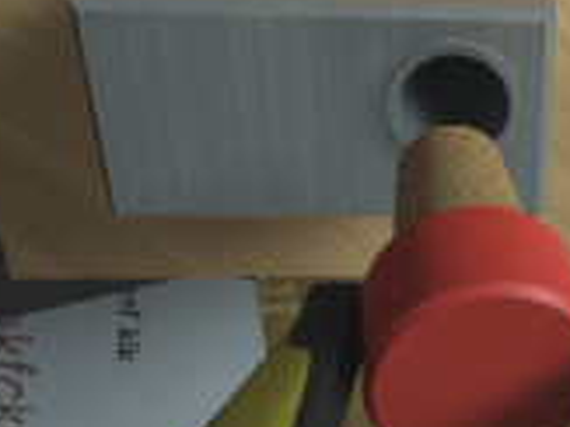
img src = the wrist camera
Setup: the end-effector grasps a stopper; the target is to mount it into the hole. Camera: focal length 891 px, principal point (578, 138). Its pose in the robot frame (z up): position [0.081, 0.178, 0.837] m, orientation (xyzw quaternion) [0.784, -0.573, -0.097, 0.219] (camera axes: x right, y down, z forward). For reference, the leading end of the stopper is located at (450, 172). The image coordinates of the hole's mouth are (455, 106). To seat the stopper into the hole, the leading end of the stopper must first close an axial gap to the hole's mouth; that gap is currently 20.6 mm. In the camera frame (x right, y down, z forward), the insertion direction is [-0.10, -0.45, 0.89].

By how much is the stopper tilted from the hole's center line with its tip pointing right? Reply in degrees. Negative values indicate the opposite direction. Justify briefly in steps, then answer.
Tip at (450, 172)
30 mm back along its center line: (472, 301)
If it were straight, that would be at (442, 297)
The difference has a component of 30.1 px right
At about 8.6 px/mm, that's 30.1 / 8.6 = 3.5 mm
Its rear end leans asin(3.5 / 30) = 7° that way, so its tip points left
Answer: -7
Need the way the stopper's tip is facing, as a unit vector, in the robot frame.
[-0.01, 0.12, -0.99]
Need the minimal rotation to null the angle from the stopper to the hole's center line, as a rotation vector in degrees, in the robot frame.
[-7, 0, 0]
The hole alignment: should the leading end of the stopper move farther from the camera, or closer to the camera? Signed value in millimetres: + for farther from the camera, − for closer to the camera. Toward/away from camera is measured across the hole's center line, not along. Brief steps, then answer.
Tip at (450, 172), hole at (455, 106)
Gap along the axis ≈ 20.6 mm
Pushed straight in, it lands at (453, 112)
Its miss has a component of 5.8 px farther from the camera
Scale that way ≈ 5.43 px/mm
Offset = 5.8 / 5.43 = 1.1 mm
Answer: -1.1
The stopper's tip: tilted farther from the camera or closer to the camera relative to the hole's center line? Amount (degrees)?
1° closer
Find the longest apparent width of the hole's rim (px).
113
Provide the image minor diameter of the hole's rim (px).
101
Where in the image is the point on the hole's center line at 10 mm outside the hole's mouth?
(453, 133)
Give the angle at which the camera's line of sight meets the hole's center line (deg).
25
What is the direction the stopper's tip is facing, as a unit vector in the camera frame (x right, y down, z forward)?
[-0.21, -0.47, 0.86]
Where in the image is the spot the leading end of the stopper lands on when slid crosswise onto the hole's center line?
(451, 166)
